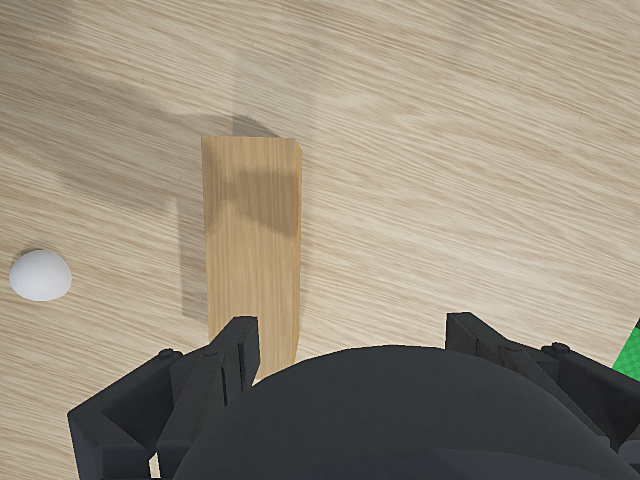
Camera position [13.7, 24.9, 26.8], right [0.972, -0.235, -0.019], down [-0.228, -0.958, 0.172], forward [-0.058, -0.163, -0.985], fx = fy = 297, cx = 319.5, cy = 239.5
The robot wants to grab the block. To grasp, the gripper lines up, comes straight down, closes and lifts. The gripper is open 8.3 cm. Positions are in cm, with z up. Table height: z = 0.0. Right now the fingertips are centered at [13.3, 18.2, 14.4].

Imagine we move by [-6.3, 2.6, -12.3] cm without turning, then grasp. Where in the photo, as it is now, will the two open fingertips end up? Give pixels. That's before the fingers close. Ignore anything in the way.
[212, 255] and [309, 253]

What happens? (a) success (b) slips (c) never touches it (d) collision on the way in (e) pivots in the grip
a

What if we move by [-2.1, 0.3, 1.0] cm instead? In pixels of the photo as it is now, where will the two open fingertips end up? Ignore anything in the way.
[203, 355] and [401, 352]

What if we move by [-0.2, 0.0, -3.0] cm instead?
[267, 313] and [419, 310]

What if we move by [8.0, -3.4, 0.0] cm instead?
[449, 369] and [636, 367]

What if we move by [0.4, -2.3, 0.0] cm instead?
[281, 382] and [462, 379]

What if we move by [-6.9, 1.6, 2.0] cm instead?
[68, 363] and [279, 360]

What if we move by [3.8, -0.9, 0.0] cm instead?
[346, 339] and [535, 336]
